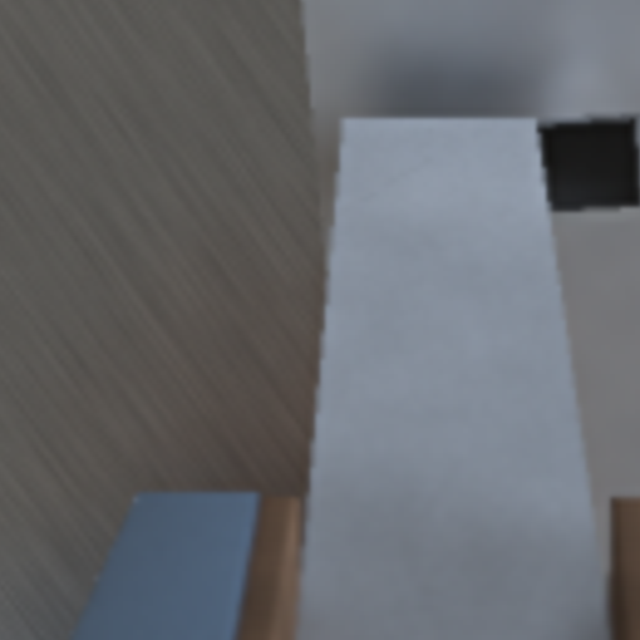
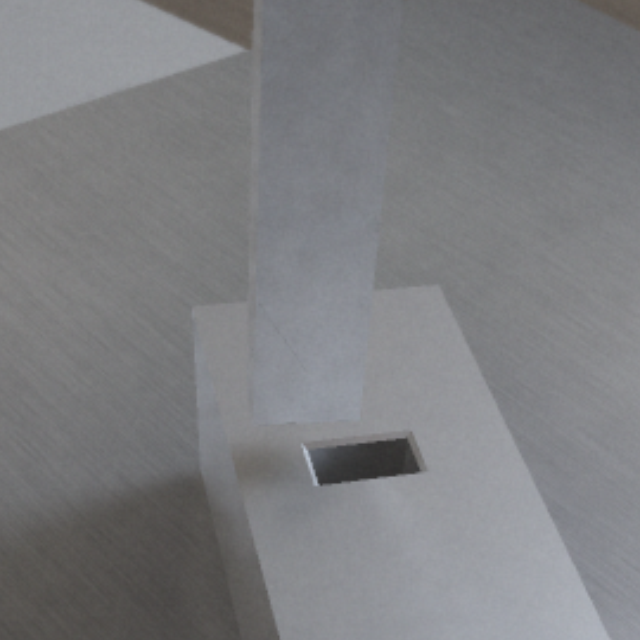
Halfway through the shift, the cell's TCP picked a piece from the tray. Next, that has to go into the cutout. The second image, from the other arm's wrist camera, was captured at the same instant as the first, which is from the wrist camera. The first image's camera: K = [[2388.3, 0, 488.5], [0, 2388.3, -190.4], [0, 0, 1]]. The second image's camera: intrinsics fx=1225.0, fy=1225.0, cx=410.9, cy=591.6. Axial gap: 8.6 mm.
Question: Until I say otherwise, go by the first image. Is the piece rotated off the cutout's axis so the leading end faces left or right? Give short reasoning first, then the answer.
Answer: Leading end at (439, 161)
50 mm back along its center line: (445, 378)
If it were straight, that would be at (427, 396)
The difference has a component of 18.2 px right
At about 12.4 px/mm, that's 18.2 / 12.4 = 1.5 mm
Its rear end leans asin(1.5 / 50) = 2° that way, so its leading end points left
So: Left
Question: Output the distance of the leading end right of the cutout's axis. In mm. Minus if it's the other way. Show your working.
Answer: Leading end at (439, 161), cutout at (547, 172)
Gap along the axis ≈ 8.6 mm
Pushed straight in, it lands at (441, 130)
Its miss has a component of 105.8 px left
Scale that way ≈ 9.54 px/mm
Offset = 105.8 / 9.54 = 11.1 mm
So: -11.1
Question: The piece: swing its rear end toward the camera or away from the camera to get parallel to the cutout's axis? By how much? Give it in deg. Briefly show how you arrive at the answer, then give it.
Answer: Leading end at (439, 161)
50 mm back along its center line: (445, 378)
If it were straight, that would be at (427, 396)
The difference has a component of 17.6 px toward the camera
At about 11.34 px/mm, that's 17.6 / 11.34 = 1.6 mm
Its rear end leans asin(1.6 / 50) = 2° that way, so its leading end points away from the camera
So: Away, 2°
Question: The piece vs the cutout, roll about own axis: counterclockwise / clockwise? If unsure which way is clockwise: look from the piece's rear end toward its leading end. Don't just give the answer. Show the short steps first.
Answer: Across its leading end, its midline runs from (350, 162) to (528, 160)
Matched to the cutout, that would run from (351, 168) to (528, 154)
So it's rolled about 4° clockwise
So: Clockwise
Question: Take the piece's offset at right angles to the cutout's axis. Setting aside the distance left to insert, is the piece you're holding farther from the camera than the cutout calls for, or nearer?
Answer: Nearer
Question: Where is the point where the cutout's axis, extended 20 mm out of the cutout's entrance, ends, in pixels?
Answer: (552, 251)
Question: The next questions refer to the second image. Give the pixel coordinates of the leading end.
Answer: (302, 408)
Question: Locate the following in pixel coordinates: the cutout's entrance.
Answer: (364, 457)
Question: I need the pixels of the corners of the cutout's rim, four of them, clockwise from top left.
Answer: (307, 445), (407, 433), (421, 468), (319, 481)
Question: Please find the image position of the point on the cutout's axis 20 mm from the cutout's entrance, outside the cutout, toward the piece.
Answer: (371, 372)
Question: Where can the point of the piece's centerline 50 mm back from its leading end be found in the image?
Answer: (318, 149)
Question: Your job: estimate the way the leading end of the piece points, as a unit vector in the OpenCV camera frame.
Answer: [-0.11, 0.68, 0.72]
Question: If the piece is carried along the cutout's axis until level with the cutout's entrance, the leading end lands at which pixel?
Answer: (301, 444)
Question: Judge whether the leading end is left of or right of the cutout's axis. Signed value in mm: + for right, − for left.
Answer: -11.8
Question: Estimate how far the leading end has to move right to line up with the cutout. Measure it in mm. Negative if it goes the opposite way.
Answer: 11.8
